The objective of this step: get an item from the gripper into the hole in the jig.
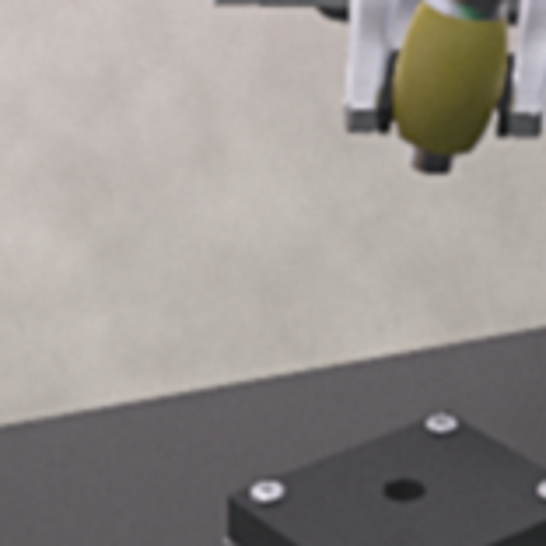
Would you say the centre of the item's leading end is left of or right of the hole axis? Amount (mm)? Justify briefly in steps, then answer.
Tip at (429, 166), hole at (403, 489)
Gap along the axis ≈ 65.5 mm
Pushed straight in, it lands at (428, 489)
Its miss has a component of 24.8 px right
Scale that way ≈ 5.31 px/mm
Offset = 24.8 / 5.31 = 4.7 mm
Final answer: right, 4.7 mm

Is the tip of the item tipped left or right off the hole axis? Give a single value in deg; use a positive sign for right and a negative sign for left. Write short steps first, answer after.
Tip at (429, 166)
30 mm back along its center line: (464, 12)
If it were straight, that would be at (430, 7)
The difference has a component of 34.0 px right
At about 5.68 px/mm, that's 34.0 / 5.68 = 6.0 mm
Its back end leans asin(6.0 / 30) = 12° that way, so its tip points left
Final answer: -12

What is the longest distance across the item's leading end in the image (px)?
43 px

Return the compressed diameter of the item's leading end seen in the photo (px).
16 px

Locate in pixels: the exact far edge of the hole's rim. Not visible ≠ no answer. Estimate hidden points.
(403, 478)

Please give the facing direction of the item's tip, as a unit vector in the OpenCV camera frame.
[-0.21, 0.93, 0.31]

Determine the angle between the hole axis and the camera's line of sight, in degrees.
60 deg
